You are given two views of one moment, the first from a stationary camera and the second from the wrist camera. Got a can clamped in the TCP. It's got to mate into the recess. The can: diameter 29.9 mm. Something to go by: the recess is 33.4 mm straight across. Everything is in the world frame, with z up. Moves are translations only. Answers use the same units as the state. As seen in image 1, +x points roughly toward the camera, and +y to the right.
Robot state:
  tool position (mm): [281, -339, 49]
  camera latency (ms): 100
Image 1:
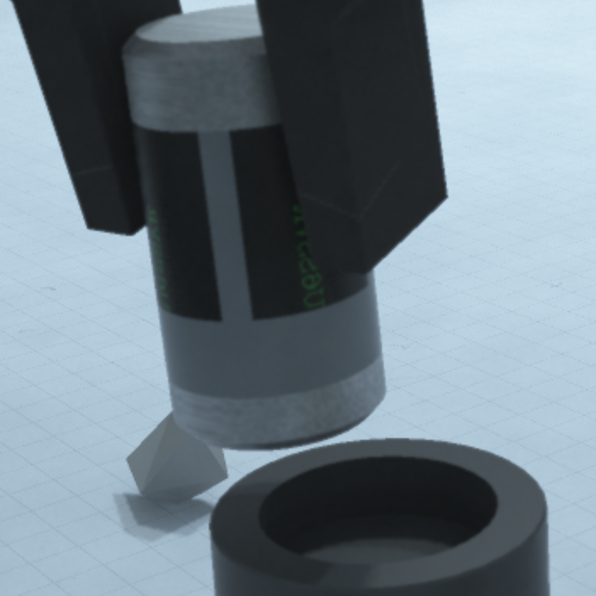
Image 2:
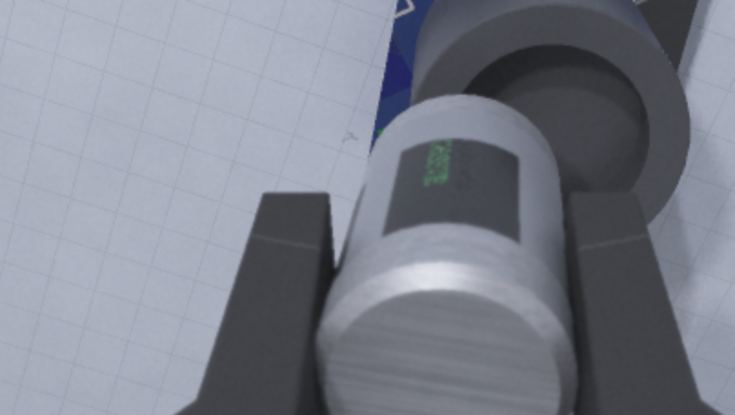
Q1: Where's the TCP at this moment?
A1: [281, -339, 49]
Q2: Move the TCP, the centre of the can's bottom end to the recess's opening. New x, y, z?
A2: [287, -326, 37]
